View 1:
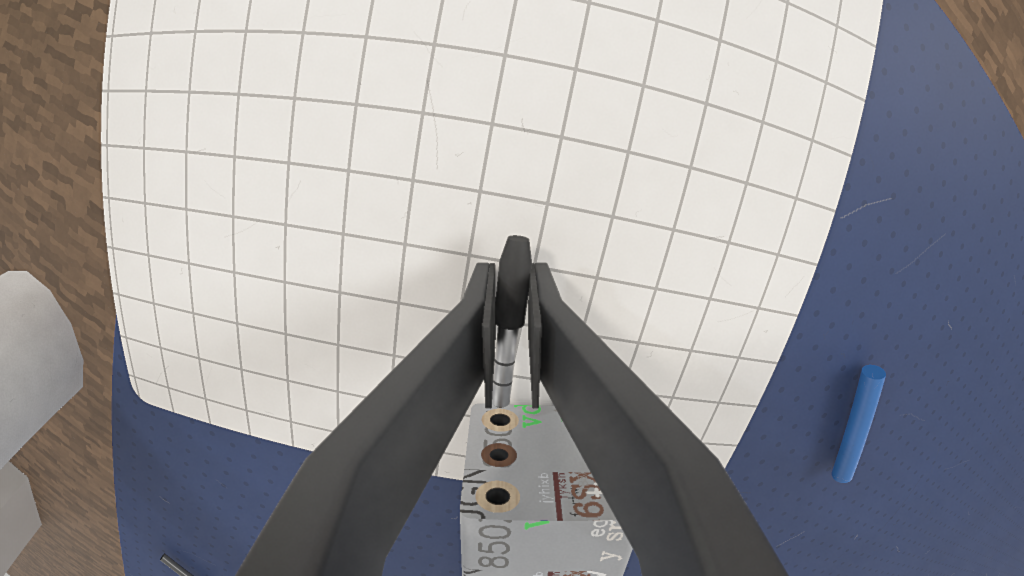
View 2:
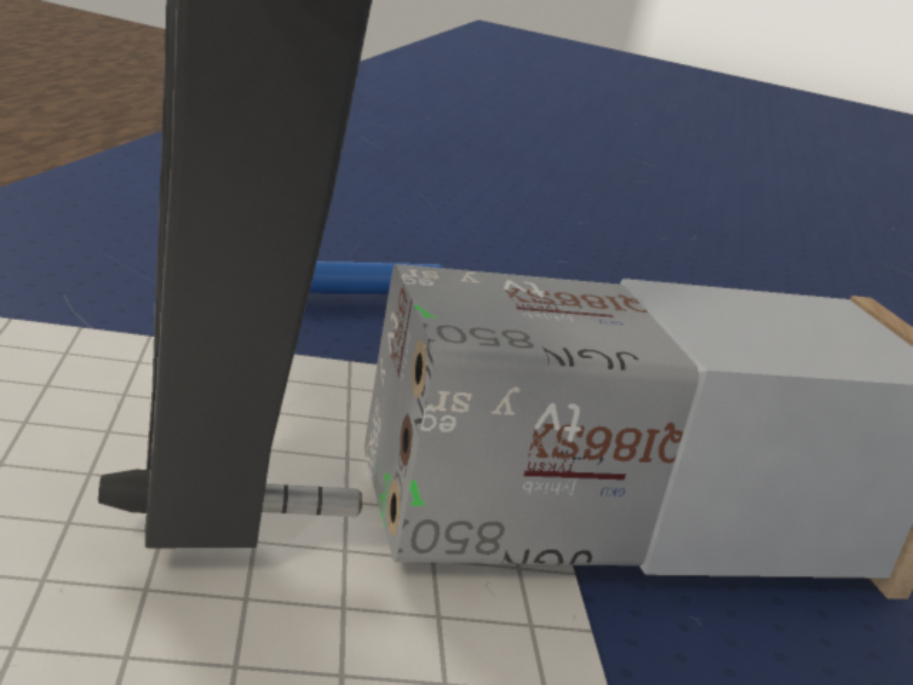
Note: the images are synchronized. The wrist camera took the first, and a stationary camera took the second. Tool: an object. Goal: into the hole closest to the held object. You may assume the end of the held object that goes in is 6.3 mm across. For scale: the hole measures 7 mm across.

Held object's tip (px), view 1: (499, 403)
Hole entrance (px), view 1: (500, 419)
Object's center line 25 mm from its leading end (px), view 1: (507, 336)
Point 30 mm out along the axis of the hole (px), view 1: (503, 342)
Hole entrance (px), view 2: (393, 507)
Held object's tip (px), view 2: (361, 503)
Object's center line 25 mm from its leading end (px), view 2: (247, 497)
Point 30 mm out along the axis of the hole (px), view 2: (259, 504)
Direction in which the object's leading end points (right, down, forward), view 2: [0.97, 0.08, 0.21]
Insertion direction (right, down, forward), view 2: [0.96, 0.07, 0.26]
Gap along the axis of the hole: 7.7 mm
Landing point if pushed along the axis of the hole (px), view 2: (394, 504)
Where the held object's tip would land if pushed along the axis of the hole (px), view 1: (498, 422)
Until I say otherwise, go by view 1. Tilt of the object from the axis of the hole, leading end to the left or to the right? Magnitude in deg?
3° left
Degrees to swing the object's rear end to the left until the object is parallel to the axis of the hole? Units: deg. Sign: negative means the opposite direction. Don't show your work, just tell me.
3
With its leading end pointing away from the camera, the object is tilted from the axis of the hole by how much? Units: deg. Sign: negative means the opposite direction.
-1
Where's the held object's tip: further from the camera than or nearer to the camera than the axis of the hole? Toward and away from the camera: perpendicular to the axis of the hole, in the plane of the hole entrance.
Nearer
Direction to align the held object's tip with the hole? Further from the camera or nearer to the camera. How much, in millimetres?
1.3 mm further
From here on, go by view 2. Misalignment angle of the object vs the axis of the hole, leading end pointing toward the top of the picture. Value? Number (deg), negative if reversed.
-1
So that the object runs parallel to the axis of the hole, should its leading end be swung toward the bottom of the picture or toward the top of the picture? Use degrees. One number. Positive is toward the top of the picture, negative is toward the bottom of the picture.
1
